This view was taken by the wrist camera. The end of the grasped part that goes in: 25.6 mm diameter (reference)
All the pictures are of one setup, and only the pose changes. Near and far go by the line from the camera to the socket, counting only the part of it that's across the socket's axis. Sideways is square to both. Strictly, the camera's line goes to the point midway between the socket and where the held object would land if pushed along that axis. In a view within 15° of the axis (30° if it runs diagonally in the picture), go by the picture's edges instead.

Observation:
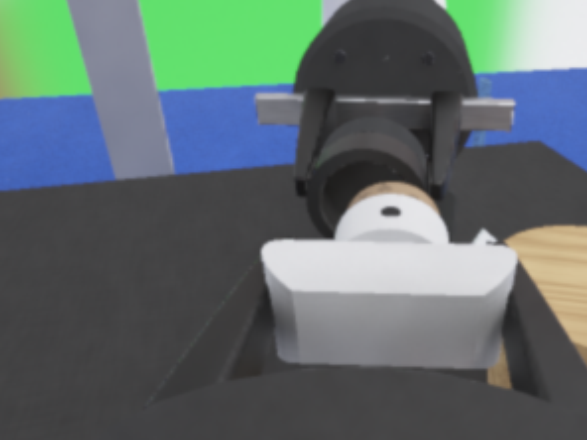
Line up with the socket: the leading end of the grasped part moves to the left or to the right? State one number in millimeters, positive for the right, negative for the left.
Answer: -7.9
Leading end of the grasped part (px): (392, 222)
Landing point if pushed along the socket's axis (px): (394, 206)

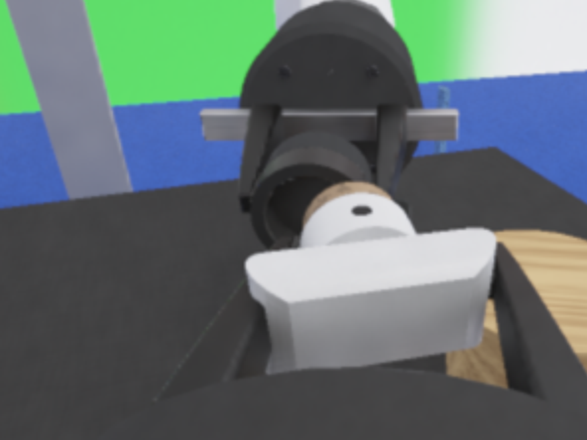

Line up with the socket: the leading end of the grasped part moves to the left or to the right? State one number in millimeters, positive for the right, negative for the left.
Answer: -10.9

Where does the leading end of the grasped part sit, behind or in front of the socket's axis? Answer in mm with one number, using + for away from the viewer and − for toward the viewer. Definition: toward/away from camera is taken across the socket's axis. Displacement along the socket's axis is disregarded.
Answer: -5.8
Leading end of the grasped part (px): (350, 222)
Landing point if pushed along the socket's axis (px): (351, 207)

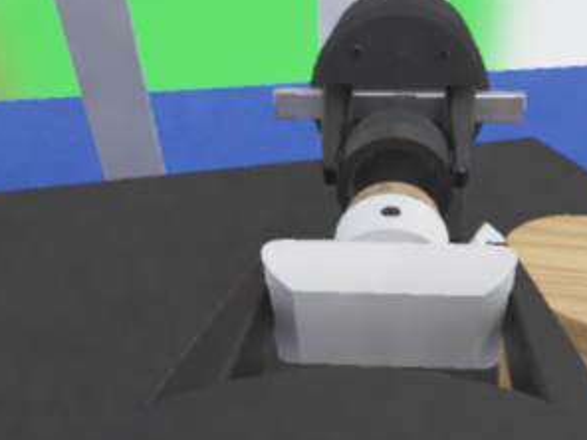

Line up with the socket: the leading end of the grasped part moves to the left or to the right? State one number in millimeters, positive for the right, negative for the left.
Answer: 0.0

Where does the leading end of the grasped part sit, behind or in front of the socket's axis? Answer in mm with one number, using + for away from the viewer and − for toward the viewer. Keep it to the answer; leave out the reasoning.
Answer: 0.0
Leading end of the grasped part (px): (392, 222)
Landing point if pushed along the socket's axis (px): (394, 191)

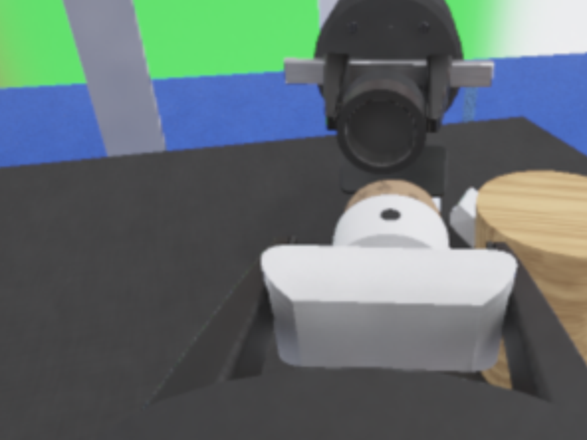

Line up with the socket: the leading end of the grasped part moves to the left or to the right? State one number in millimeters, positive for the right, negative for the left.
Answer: -5.8

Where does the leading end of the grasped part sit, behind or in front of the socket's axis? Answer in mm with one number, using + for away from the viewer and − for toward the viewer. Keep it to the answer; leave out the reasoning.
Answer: -4.7
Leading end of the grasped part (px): (392, 219)
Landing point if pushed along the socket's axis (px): (397, 123)

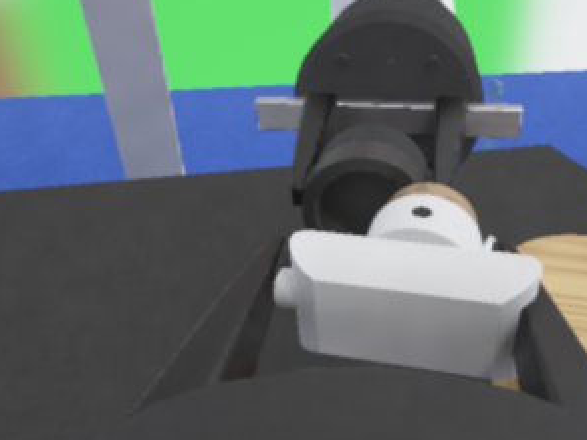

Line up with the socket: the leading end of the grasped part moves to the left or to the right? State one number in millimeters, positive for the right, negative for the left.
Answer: -17.9
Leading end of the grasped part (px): (429, 223)
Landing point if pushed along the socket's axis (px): (429, 220)

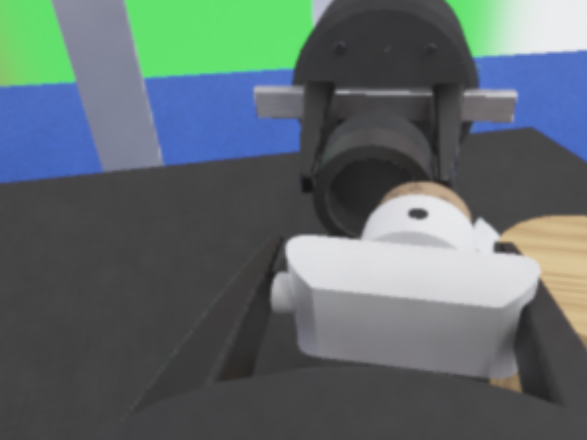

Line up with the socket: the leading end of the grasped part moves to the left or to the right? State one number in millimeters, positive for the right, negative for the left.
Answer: -13.9

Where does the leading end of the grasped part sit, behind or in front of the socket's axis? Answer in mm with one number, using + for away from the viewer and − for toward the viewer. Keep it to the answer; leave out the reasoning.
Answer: +0.5
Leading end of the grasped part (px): (423, 221)
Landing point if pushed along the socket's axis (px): (422, 204)

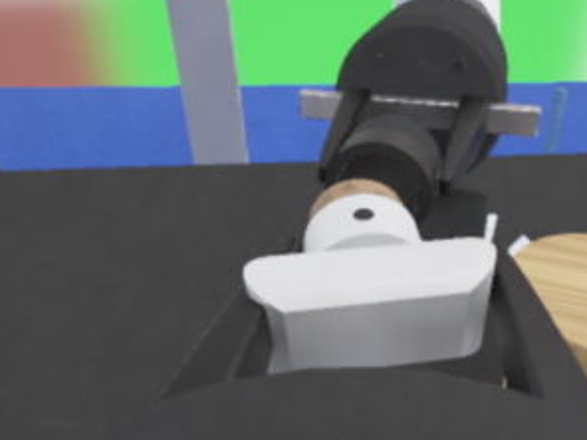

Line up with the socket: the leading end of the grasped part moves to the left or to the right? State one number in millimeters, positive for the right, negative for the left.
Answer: +2.3

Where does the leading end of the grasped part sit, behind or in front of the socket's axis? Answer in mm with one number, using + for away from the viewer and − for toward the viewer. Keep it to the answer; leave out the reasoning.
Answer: -5.1
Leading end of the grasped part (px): (356, 218)
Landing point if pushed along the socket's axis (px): (377, 177)

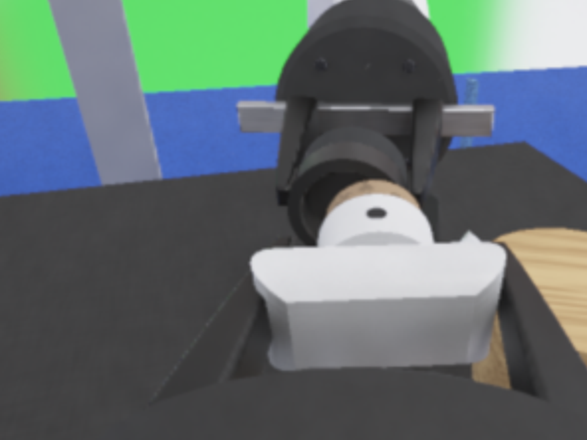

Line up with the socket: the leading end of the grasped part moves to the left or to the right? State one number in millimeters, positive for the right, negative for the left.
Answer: -7.7

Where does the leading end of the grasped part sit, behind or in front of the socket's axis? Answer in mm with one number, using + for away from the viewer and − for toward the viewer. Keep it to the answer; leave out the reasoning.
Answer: -4.9
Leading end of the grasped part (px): (373, 219)
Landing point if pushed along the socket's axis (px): (375, 203)
